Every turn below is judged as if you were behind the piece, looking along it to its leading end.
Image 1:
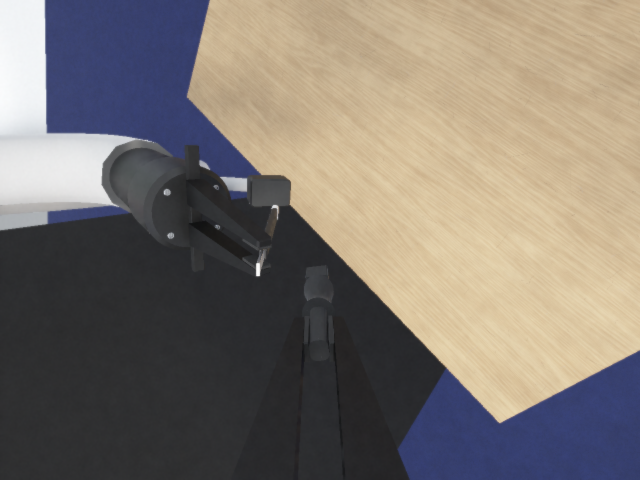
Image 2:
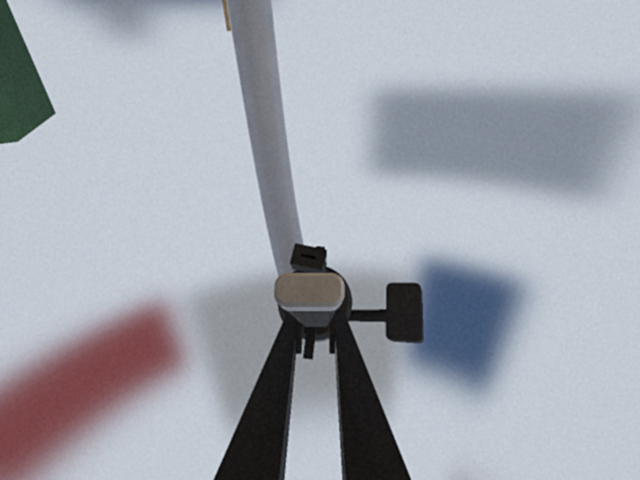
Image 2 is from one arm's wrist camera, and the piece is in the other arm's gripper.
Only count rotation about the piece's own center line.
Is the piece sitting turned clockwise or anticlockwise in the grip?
anticlockwise
